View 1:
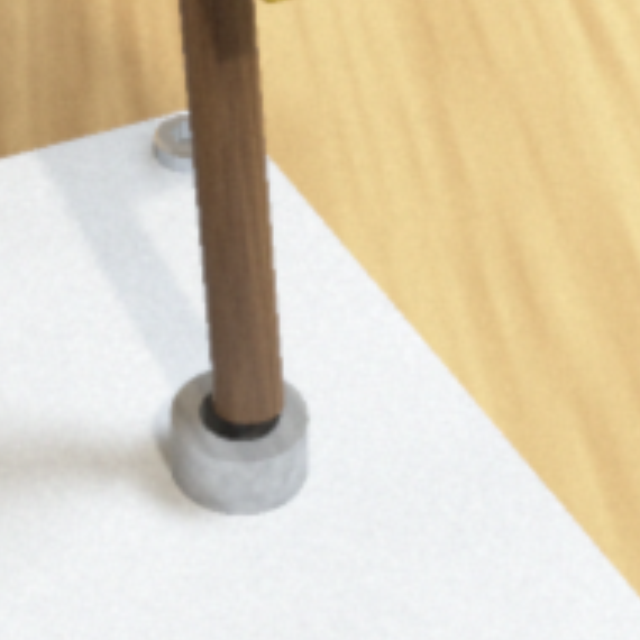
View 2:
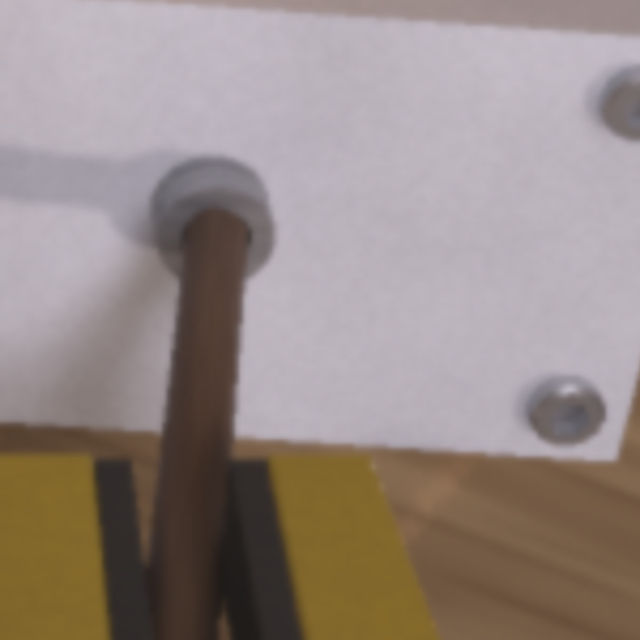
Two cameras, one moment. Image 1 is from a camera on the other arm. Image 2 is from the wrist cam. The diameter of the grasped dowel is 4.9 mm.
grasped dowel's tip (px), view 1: (249, 402)
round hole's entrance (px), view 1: (239, 413)
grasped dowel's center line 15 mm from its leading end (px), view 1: (233, 206)
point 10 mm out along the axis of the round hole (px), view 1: (240, 296)
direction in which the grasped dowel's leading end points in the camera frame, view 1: [0.10, 0.95, 0.31]
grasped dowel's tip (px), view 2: (216, 234)
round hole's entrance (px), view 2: (216, 238)
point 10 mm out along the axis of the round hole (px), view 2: (231, 316)
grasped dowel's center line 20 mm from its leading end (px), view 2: (201, 393)
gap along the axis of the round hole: 0.6 mm
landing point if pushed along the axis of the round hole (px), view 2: (216, 230)
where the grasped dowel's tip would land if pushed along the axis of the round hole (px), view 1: (249, 408)

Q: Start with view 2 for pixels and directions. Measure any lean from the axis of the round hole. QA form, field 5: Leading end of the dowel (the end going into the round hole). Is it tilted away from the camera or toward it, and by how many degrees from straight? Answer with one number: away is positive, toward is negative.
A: 2.4°

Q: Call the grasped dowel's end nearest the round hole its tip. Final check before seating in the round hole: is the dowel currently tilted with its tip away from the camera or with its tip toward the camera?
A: It is tilted with its tip 2.4° away from the camera.

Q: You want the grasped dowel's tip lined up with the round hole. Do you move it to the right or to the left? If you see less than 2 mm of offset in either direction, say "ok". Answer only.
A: ok

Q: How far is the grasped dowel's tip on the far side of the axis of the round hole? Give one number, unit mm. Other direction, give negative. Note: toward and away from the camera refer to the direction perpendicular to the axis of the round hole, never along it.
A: -0.8

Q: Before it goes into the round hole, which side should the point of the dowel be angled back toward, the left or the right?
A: It should be angled back toward the left.
